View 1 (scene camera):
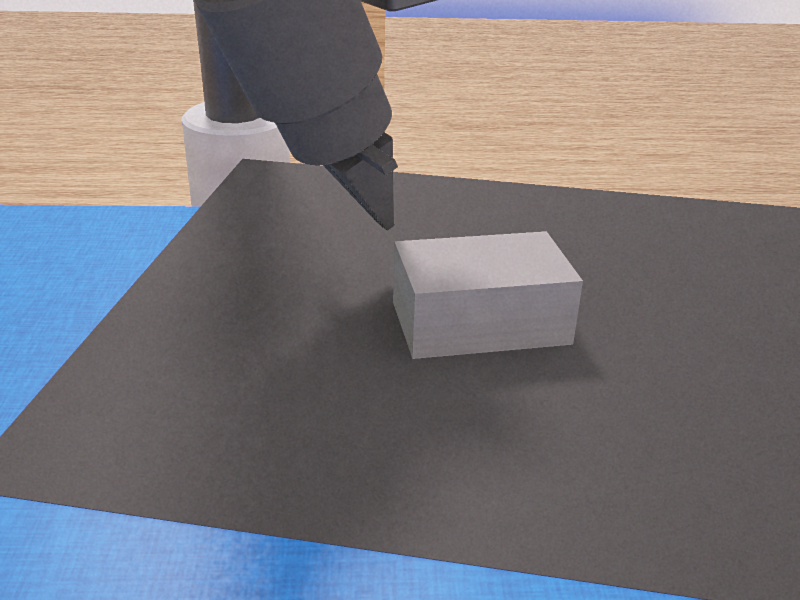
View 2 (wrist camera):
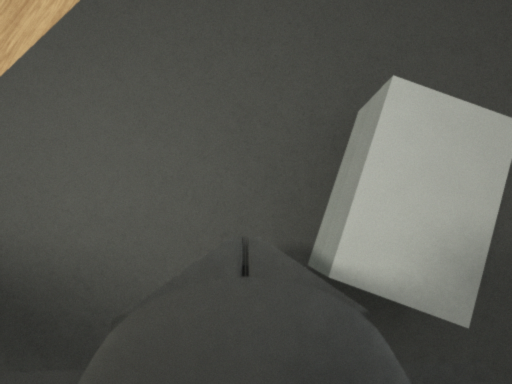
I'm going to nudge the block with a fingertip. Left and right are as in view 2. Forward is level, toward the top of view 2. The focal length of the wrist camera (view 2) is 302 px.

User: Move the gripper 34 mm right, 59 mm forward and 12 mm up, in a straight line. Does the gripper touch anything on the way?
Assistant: No

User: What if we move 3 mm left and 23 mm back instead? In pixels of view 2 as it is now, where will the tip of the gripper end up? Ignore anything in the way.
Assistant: [237, 297]

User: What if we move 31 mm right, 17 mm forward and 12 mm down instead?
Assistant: [311, 205]

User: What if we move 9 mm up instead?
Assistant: [245, 241]

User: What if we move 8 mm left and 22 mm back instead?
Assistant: [225, 295]

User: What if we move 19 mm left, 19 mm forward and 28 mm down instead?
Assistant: [209, 203]
